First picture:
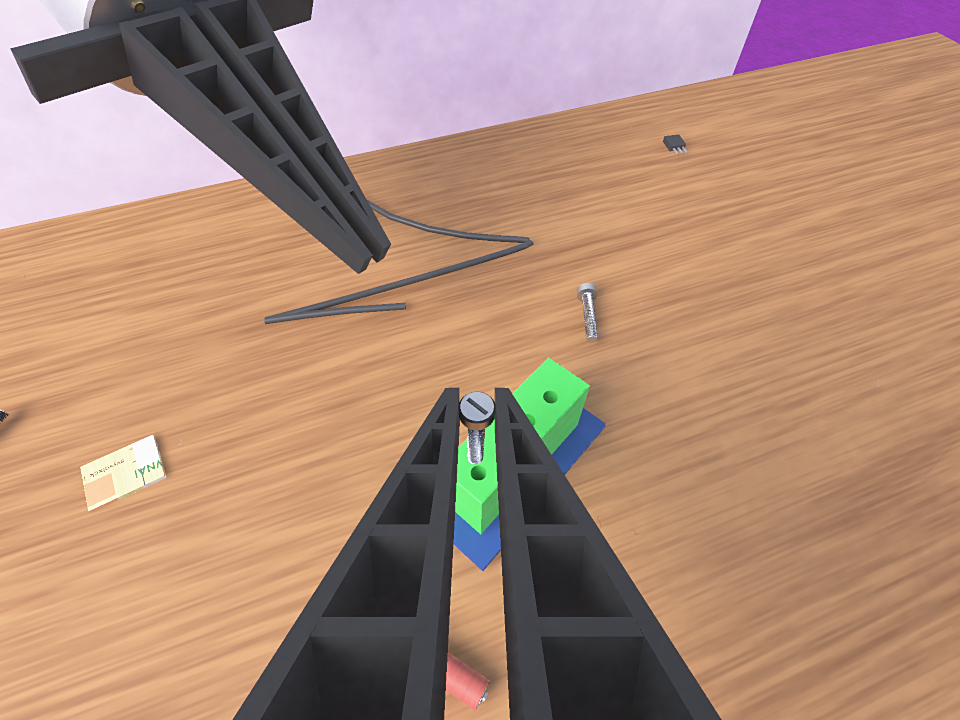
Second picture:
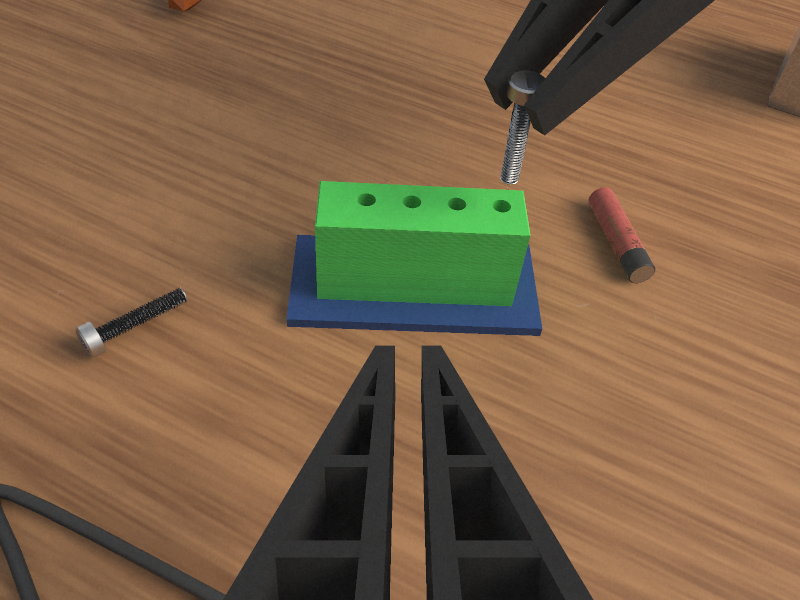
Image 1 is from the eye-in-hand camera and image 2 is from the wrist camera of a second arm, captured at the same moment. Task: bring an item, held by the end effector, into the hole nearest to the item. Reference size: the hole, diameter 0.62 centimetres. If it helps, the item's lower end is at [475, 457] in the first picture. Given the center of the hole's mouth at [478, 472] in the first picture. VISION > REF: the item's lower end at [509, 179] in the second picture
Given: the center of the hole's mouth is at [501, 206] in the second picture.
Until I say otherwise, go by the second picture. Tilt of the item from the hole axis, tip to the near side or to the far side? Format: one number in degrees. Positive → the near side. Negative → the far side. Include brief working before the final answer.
Tip at [509, 179]
30 mm back along its center line: [525, 98]
If it were straight, that would be at [526, 98]
The difference has a component of 0.5 px to the far side
At about 1.97 px/mm, that's 0.5 / 1.97 = 0.3 mm
Its back end leans asin(0.3 / 30) = 1° that way, so its tip points to the near side
Final answer: +1

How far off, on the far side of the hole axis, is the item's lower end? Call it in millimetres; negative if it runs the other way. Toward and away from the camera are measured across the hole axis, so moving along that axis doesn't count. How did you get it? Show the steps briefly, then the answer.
The second picture: tip at [509, 179], hole at [501, 206]
The first picture: tip at [475, 457], hole at [478, 472]
Let g be the gap along the axis, d the offset away from the second picture's camera, and s the offset to the right in the second picture
s ≈ 0.6 mm
In the second picture it looks 8.7 mm out along the axis: 0.76 g + 0.65 d = 8.7
In the first picture it looks 5.5 mm out along the axis: 0.4 g - 0.75 d - 0.53 s = 5.5
Solving: g = 12.4 mm, d = -1.1 mm
Final answer: -1.1
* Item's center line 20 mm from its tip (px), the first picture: [476, 430]
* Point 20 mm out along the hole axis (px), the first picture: [478, 449]
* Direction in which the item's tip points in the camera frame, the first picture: [-0.02, 0.59, 0.81]
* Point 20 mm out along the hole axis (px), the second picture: [511, 158]
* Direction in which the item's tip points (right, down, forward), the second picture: [-0.06, 0.66, 0.75]
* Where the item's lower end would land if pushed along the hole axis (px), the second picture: [502, 208]
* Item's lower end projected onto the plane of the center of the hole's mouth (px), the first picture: [475, 471]
